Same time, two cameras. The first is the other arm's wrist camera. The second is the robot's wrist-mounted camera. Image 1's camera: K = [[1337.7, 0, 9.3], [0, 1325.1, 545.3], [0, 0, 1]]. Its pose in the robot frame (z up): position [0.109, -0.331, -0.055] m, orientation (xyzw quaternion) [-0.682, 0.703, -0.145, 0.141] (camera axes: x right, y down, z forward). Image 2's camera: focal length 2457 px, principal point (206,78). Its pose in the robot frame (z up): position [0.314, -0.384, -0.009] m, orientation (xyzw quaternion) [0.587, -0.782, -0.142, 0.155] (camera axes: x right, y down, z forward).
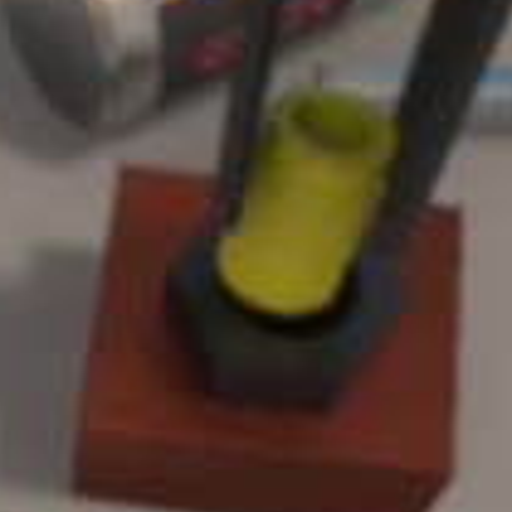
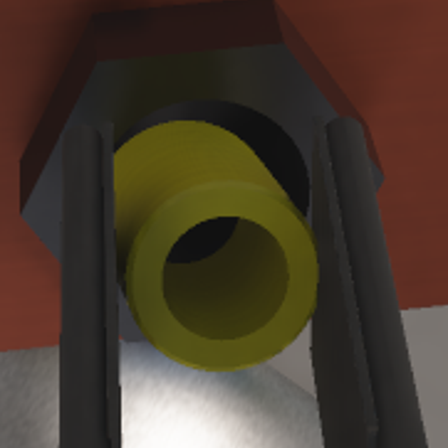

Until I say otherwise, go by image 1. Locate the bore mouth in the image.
(289,279)

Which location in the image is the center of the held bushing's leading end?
(277,268)

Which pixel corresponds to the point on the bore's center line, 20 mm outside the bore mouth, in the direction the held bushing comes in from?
(320,185)

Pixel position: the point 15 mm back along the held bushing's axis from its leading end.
(312,181)

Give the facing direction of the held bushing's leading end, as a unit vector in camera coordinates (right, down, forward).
[-0.13, 0.56, 0.82]

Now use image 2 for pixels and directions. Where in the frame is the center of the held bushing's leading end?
(183,207)

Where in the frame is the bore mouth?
(203,196)

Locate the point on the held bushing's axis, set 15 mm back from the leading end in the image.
(209,251)

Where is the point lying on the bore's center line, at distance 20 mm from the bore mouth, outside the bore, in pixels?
(221,304)

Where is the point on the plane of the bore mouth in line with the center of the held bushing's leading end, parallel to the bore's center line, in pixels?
(181,197)

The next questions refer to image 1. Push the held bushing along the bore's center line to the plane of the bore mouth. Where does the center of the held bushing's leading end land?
(274,277)

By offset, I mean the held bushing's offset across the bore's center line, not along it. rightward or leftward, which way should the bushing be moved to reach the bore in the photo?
rightward

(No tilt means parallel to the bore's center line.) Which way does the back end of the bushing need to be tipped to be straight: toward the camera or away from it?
The back end needs to be tipped toward the camera.

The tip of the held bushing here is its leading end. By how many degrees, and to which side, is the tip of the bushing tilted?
3° to the left

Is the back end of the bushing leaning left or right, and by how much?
Right, 3°

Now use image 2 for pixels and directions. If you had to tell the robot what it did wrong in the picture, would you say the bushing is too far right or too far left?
I'd say it's too far left.

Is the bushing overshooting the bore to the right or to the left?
left
